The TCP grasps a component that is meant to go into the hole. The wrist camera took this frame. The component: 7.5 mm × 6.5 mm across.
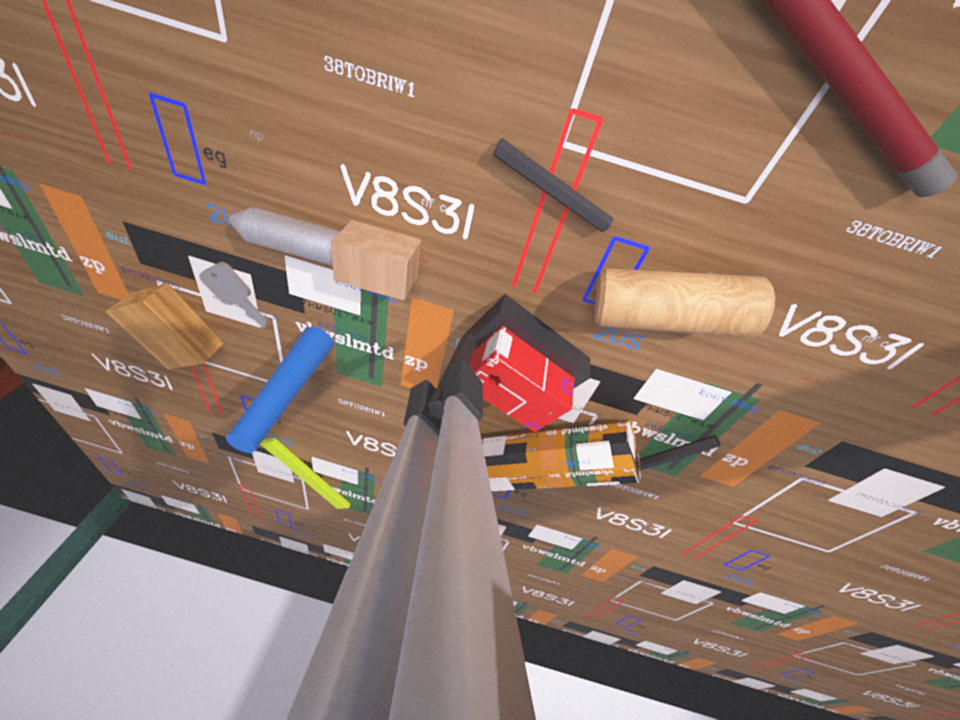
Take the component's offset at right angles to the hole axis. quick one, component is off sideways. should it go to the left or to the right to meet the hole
to the right
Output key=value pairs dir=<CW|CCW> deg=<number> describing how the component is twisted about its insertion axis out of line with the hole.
dir=CW deg=18
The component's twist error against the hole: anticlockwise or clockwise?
The twist error is clockwise.
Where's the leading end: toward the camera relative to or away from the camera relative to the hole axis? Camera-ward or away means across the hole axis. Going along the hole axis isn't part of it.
Toward
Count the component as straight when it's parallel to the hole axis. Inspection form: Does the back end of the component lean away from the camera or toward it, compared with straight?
The back end leans 17° toward the camera.
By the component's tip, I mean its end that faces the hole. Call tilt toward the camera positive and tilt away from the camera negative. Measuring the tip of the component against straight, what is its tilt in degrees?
-17°
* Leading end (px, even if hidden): (468, 341)
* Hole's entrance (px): (493, 380)
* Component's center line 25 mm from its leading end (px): (457, 367)
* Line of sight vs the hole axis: 47 degrees
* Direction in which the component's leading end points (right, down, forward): [0.16, -0.44, 0.88]
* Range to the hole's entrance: 20.3 cm
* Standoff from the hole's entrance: 2.0 mm
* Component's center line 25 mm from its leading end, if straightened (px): (455, 381)
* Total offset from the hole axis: 27.2 mm
